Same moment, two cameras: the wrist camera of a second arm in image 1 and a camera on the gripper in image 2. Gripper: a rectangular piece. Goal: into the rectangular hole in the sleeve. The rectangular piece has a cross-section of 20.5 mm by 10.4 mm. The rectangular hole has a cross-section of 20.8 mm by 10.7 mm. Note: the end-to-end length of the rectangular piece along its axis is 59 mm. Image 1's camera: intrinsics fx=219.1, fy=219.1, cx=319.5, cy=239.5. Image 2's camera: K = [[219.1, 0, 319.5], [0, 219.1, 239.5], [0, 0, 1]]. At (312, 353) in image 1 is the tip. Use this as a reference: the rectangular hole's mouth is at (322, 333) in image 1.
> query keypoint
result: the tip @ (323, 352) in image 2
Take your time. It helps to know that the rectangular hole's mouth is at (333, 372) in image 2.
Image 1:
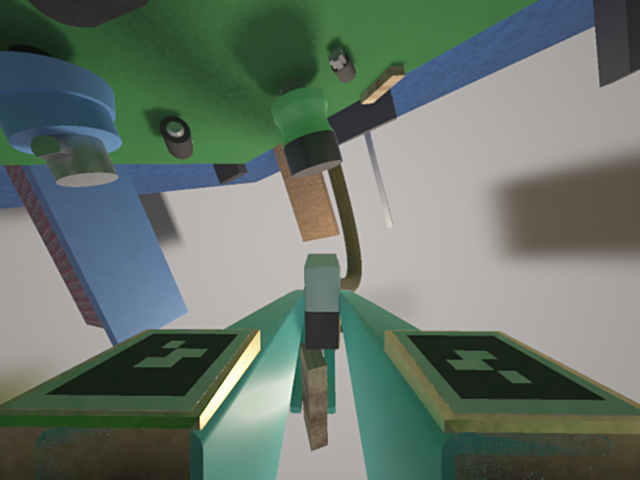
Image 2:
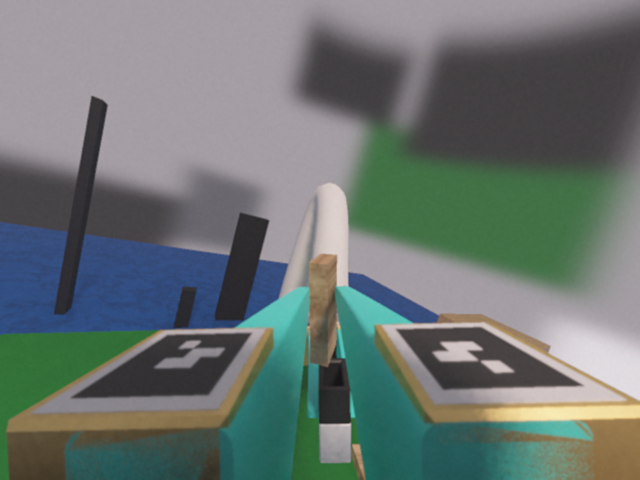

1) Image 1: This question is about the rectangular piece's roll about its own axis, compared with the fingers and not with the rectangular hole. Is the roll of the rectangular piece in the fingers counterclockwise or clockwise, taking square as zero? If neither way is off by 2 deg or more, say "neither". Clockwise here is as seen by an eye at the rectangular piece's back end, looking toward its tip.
Clockwise
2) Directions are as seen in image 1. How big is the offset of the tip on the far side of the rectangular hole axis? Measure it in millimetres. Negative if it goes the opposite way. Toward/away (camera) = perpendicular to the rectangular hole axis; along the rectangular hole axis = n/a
-2.1
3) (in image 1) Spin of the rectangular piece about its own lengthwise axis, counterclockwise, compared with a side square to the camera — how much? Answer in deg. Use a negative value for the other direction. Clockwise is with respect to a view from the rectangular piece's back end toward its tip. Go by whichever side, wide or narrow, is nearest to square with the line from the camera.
-13
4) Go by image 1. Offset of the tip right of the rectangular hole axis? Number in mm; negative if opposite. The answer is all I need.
-5.4
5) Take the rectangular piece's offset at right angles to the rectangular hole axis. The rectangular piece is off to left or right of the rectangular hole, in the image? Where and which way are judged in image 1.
Left
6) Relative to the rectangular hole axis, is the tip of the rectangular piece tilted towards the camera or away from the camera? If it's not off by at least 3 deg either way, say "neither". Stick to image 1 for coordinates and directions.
Towards
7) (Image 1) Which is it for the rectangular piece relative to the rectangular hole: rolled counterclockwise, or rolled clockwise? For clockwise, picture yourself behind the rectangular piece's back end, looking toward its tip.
Clockwise
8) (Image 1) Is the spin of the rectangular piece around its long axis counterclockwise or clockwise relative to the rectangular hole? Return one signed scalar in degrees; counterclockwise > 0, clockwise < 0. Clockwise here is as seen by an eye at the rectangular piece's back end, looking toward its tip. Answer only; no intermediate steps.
-17
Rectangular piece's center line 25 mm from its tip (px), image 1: (313, 388)
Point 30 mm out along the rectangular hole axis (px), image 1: (322, 380)
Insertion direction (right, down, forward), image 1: [0.00, -0.99, -0.16]
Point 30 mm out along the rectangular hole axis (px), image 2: (332, 324)
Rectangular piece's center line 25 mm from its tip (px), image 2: (323, 314)
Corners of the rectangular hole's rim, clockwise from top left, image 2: (324, 361), (340, 361), (343, 385), (324, 385)
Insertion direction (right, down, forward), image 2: [0.02, 1.00, 0.09]
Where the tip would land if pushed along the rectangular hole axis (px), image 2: (324, 369)
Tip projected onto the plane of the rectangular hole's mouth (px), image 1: (312, 335)
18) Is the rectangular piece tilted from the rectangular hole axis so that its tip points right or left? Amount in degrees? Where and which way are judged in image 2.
1 deg left
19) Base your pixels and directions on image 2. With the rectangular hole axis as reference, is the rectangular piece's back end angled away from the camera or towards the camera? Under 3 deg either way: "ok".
Towards
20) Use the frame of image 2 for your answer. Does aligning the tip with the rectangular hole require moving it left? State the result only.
No
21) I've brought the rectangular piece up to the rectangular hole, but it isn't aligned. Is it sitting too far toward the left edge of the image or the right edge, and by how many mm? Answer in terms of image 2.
The left edge, 5.4 mm
